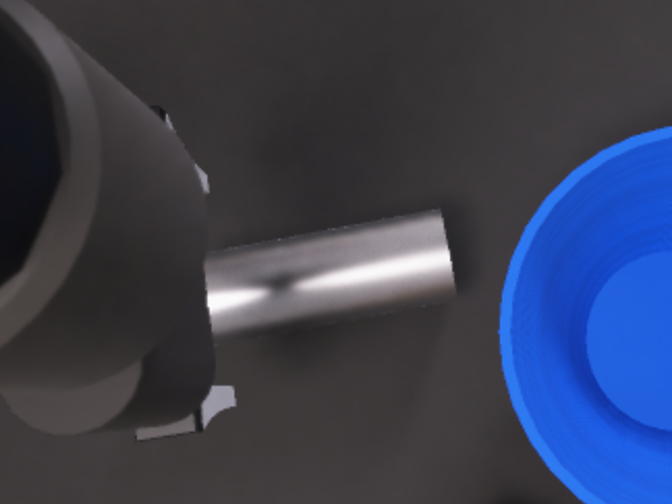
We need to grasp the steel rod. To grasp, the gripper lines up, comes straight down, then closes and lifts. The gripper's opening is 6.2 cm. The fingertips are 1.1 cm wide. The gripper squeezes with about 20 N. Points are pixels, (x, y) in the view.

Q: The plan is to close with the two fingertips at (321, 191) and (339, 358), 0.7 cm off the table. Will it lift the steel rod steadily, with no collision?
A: Yes
